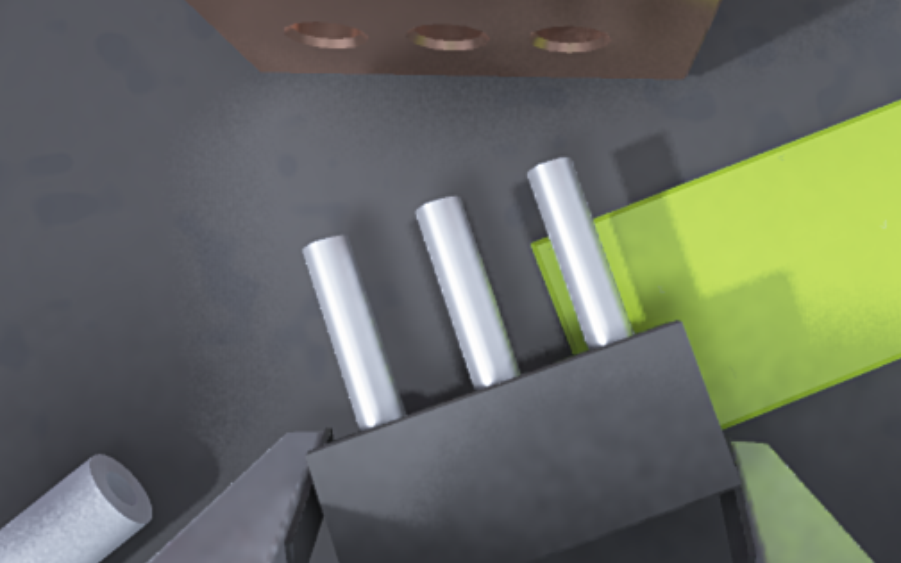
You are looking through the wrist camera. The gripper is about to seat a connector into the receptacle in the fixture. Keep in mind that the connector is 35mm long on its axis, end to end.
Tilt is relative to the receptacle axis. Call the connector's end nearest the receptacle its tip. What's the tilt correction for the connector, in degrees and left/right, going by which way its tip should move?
20° right
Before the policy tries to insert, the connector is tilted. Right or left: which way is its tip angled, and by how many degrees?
Left, 20 degrees
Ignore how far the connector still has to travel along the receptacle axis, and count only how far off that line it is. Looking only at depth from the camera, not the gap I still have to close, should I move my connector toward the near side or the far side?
Toward the near side.
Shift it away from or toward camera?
Toward
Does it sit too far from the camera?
Yes.
